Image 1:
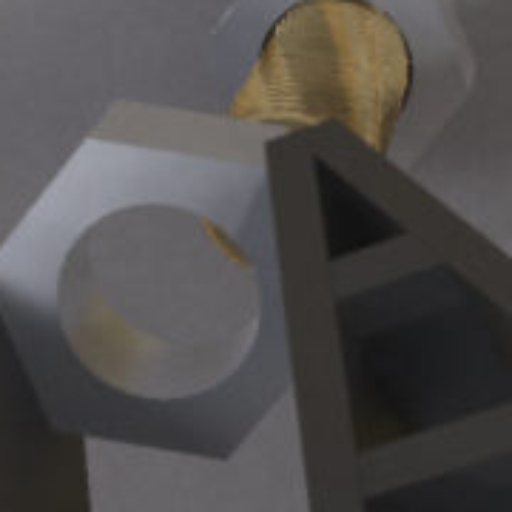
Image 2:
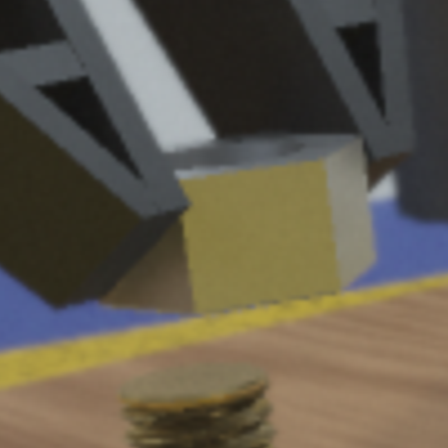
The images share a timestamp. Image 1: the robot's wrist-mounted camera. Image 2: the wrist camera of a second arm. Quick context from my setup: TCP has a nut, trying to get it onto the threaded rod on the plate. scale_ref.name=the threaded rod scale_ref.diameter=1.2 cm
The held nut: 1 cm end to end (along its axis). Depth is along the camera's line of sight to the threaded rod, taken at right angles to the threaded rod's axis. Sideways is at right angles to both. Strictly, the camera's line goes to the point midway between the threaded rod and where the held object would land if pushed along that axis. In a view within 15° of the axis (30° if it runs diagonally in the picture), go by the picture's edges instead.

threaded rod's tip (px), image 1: [281, 196]
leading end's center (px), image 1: [183, 253]
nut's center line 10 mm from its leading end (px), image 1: [158, 301]
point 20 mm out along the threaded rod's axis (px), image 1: [241, 289]
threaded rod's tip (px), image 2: [192, 379]
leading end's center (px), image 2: [240, 285]
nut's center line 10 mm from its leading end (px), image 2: [222, 157]
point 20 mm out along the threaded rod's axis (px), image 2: [154, 118]
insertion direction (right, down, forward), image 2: [0.08, 0.95, 0.31]
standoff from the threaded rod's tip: 6.0 mm
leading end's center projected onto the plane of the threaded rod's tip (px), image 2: [250, 360]
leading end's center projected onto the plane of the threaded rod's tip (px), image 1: [197, 226]

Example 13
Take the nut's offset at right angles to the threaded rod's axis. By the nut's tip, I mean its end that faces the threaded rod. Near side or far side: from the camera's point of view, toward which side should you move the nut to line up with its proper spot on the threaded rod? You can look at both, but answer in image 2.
Near side

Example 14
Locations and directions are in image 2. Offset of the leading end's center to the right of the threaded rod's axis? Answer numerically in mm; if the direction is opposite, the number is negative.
+4.6
